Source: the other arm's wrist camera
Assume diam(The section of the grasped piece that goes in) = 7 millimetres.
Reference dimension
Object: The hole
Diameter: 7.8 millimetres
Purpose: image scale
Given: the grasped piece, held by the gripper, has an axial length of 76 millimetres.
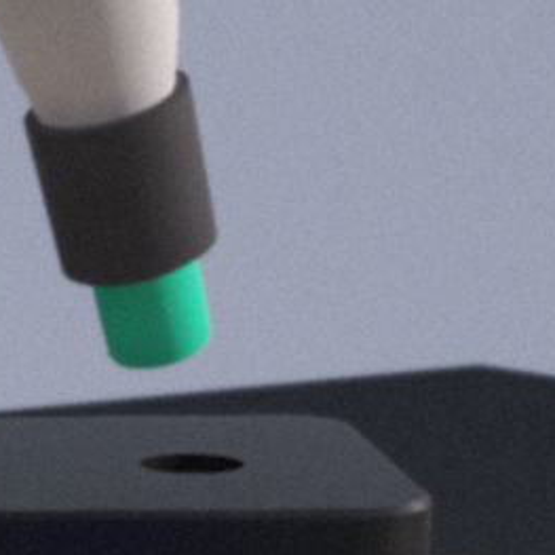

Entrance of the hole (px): (191, 463)
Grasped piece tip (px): (159, 344)
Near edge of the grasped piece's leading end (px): (162, 368)
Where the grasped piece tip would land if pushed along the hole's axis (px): (157, 485)
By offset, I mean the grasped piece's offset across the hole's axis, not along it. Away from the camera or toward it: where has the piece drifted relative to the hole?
Toward it
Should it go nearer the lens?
No
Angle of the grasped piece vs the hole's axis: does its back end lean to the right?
No
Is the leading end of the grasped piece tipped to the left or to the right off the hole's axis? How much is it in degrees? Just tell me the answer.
Right, 12°
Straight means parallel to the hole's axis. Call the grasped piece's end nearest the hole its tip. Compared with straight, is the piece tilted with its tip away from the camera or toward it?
It's tilted with its tip away from the camera.
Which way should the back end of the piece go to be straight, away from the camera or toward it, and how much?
Away from the camera, 21 degrees.
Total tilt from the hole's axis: 24°
